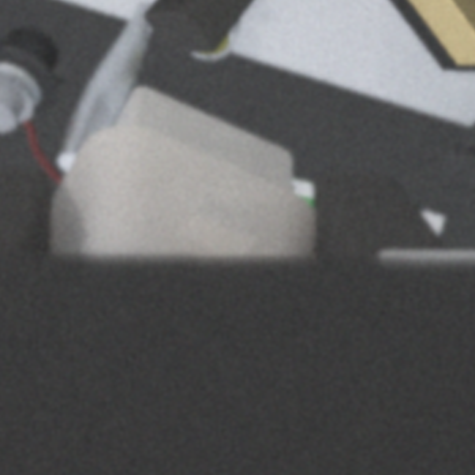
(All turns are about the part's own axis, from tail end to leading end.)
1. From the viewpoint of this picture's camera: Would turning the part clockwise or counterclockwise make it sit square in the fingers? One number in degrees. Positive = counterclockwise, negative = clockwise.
+25
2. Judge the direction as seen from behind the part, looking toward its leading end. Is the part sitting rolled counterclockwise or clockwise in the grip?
Clockwise
